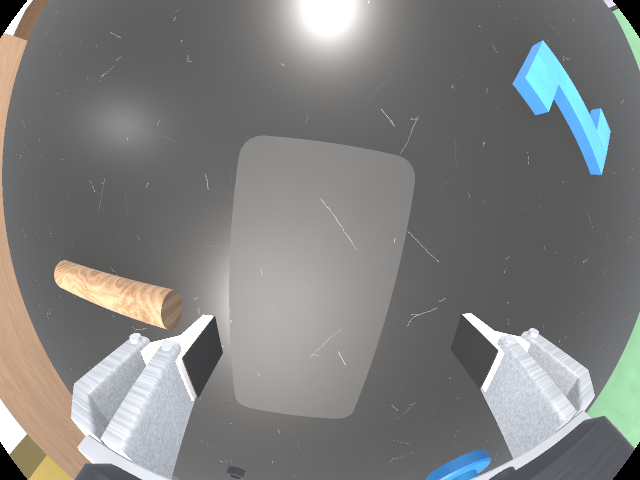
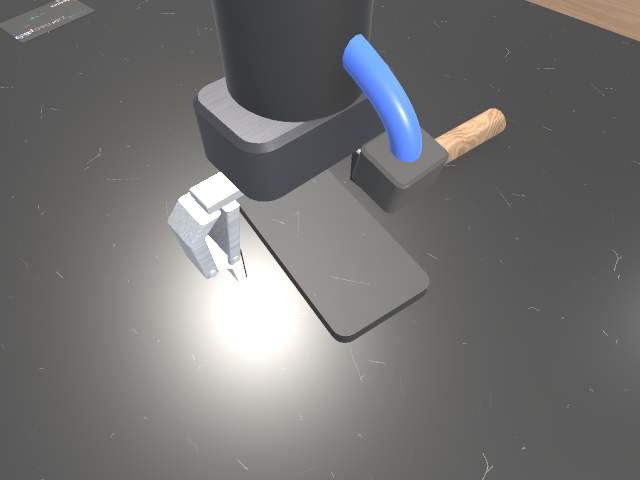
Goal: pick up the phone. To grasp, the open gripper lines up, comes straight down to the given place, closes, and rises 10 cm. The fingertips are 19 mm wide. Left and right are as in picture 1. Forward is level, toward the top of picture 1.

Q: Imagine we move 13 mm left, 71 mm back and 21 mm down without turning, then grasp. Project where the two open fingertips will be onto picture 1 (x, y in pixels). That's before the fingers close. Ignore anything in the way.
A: (235, 400) and (392, 403)

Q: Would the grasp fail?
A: No

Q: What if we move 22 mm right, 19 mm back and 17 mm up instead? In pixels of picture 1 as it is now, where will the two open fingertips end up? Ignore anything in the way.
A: (267, 399) and (496, 374)
